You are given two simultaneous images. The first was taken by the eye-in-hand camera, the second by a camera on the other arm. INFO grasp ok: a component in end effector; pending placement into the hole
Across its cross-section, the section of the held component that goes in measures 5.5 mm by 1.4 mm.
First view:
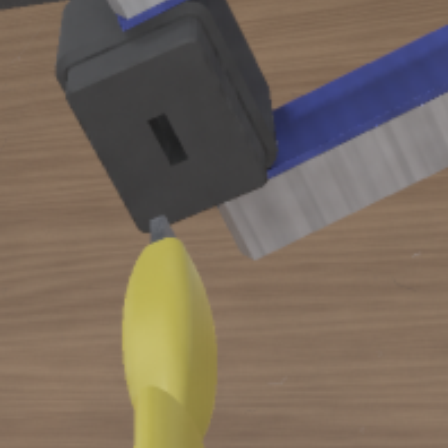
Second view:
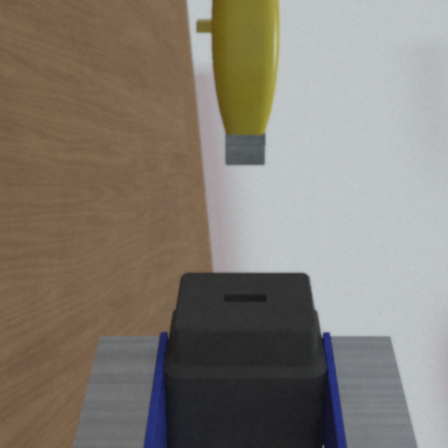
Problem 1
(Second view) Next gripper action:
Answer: It's lined up and straight, so guide it straight in.
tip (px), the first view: [169, 237]
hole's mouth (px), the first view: [168, 139]
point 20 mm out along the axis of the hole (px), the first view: [169, 231]
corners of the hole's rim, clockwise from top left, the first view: [147, 120], [164, 113], [189, 158], [171, 166]
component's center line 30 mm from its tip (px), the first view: [170, 419]
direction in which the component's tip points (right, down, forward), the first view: [0.00, -0.45, 0.89]
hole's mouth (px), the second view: [245, 298]
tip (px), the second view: [245, 163]
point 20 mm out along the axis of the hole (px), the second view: [245, 172]
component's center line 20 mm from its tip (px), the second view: [245, 19]
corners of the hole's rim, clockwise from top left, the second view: [224, 294], [266, 294], [266, 301], [223, 301]
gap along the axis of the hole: 21 mm
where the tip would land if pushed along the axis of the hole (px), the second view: [245, 298]
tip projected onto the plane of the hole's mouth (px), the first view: [168, 139]
